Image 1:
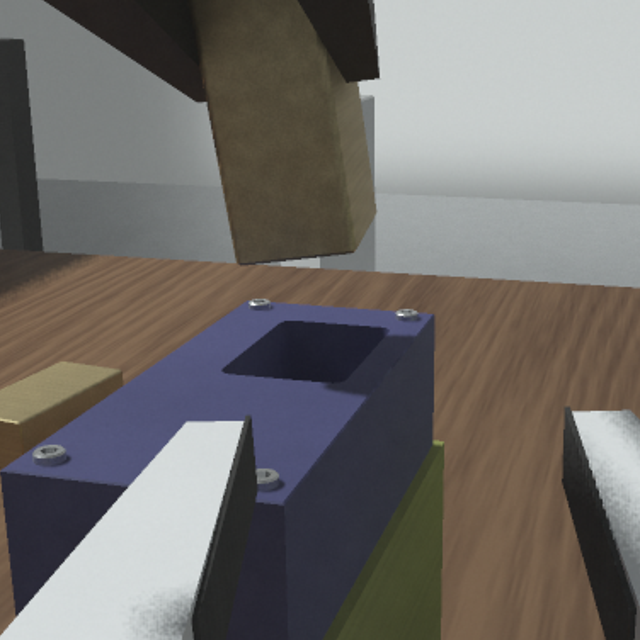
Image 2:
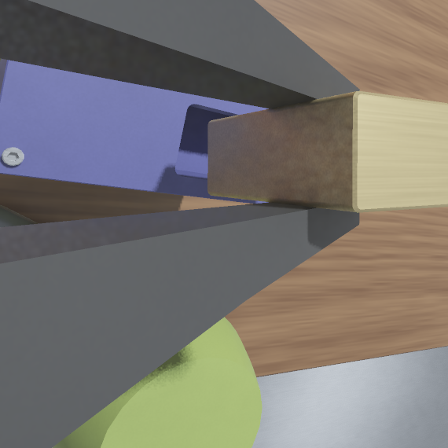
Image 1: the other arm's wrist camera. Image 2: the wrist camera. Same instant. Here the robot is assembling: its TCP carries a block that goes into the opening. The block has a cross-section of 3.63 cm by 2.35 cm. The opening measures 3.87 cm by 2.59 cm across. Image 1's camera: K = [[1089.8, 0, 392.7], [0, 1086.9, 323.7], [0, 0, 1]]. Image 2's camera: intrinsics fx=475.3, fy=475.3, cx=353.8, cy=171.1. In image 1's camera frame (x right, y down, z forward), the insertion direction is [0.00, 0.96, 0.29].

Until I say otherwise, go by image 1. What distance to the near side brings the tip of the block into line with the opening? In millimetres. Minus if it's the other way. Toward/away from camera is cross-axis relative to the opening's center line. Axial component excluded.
-1

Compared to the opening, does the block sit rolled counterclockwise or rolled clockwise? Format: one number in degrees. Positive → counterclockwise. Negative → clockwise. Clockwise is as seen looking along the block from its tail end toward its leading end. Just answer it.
9

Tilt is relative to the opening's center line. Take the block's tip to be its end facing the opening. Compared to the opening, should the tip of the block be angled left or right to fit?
Left.

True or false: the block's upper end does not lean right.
true
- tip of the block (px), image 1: x=311, y=238
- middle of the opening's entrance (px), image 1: x=310, y=349
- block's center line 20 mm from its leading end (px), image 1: x=295, y=141
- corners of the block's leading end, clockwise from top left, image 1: x=276, y=226, x=374, y=215, x=353, y=253, x=239, y=266
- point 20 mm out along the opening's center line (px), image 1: x=308, y=257
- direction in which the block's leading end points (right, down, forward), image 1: [0.14, 0.95, 0.29]
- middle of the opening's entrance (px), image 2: x=231, y=148
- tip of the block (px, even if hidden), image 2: x=259, y=159
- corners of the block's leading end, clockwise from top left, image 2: x=209, y=122, x=304, y=128, x=303, y=190, x=208, y=193
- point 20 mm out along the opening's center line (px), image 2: x=257, y=154
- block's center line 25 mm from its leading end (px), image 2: x=299, y=157
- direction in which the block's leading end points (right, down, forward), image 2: [-0.62, -0.01, 0.78]
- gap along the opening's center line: 24 mm
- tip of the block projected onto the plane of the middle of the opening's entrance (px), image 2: x=228, y=151
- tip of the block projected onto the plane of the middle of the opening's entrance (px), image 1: x=313, y=350

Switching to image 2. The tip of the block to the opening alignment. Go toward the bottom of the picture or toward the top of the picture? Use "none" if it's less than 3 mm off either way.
none

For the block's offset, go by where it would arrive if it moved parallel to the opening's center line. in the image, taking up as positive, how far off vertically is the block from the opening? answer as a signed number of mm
-1 mm
